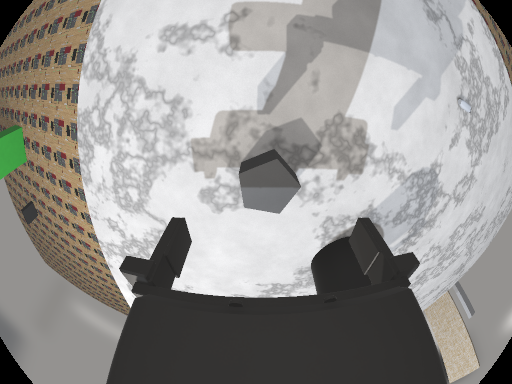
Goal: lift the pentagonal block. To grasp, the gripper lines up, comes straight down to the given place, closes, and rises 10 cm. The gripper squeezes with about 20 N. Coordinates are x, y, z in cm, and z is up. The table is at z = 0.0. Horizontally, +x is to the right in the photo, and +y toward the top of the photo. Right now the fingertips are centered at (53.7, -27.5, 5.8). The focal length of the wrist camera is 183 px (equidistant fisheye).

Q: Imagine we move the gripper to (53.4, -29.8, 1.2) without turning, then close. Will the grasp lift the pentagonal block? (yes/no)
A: no
